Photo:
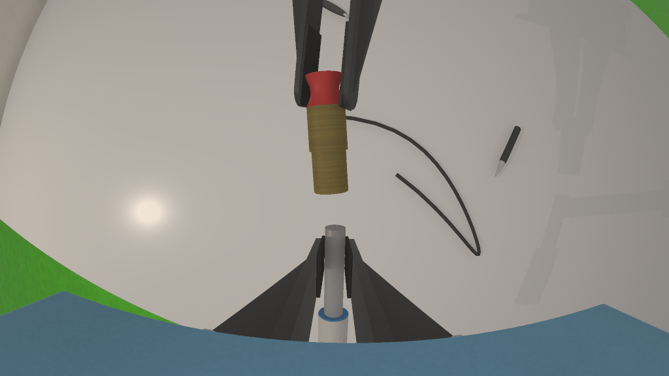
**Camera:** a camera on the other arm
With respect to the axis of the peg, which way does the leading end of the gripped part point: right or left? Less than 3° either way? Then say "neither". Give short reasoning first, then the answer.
Leading end at [331, 191]
50 mm back along its center line: [324, 92]
If it were straight, that would be at [333, 91]
The difference has a component of 8.7 px left
At about 2.02 px/mm, that's 8.7 / 2.02 = 4.3 mm
Its rear end leans asin(4.3 / 50) = 5° that way, so its leading end points right
Answer: right
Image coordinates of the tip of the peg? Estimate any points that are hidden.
[335, 227]
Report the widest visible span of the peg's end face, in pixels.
21
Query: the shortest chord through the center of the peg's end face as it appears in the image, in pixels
6
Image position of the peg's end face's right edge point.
[345, 227]
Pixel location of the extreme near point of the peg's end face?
[335, 230]
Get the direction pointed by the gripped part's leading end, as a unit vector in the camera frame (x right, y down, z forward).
[0.06, 0.99, 0.15]
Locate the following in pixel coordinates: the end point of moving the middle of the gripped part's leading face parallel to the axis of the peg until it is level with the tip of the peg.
[330, 229]
